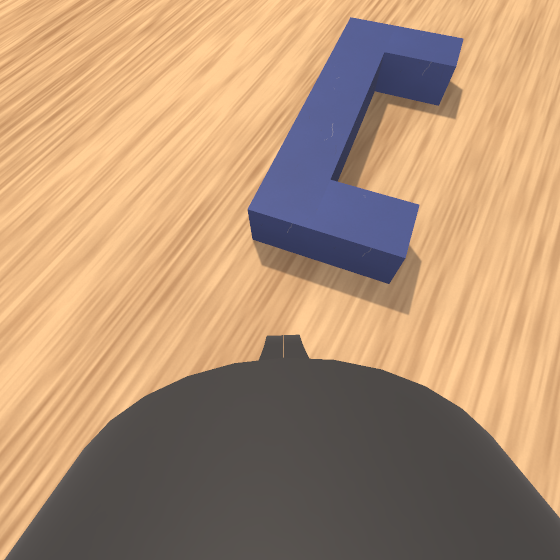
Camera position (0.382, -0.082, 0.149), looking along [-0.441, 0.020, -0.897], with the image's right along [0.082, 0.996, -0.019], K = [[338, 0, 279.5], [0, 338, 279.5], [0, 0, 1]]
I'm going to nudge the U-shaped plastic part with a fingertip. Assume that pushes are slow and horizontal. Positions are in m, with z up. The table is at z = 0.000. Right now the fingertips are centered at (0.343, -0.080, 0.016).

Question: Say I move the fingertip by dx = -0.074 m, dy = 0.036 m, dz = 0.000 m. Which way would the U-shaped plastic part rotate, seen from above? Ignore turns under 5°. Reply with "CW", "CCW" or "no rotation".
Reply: no rotation
